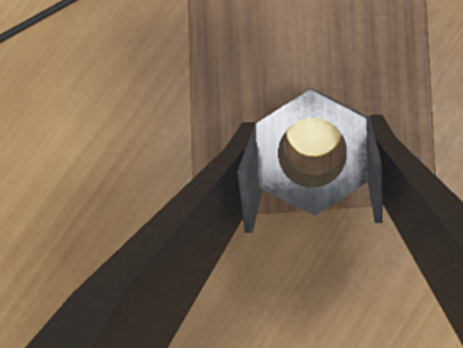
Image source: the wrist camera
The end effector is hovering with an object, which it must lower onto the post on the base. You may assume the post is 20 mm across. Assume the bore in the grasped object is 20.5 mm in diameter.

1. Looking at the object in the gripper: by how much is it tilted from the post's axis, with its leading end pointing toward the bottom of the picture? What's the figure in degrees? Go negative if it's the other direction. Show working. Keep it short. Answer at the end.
Leading end at (314, 143)
10 mm back along its center line: (313, 148)
If it were straight, that would be at (314, 147)
The difference has a component of 1.4 px toward the bottom of the picture
At about 3.28 px/mm, that's 1.4 / 3.28 = 0.4 mm
Its back end leans asin(0.4 / 10) = 2° that way, so its leading end points toward the top of the picture
Answer: -2
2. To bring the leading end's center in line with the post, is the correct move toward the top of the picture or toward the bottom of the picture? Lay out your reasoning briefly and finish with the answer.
Leading end at (314, 143), post at (314, 128)
Gap along the axis ≈ 2.2 mm
Pushed straight on, it lands at (314, 142)
Its miss has a component of 14.7 px toward the bottom of the picture
Scale that way ≈ 3.02 px/mm
Offset = 14.7 / 3.02 = 4.9 mm
Answer: Up
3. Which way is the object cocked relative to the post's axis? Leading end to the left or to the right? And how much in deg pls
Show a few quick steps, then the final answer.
Leading end at (314, 143)
10 mm back along its center line: (313, 148)
If it were straight, that would be at (314, 147)
The difference has a component of 1.4 px to the left
At about 3.26 px/mm, that's 1.4 / 3.26 = 0.4 mm
Its back end leans asin(0.4 / 10) = 2° that way, so its leading end points to the right
Answer: Right, 2°
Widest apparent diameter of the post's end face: 55 px
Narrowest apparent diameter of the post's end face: 54 px
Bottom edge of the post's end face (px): (313, 155)
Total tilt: 4°
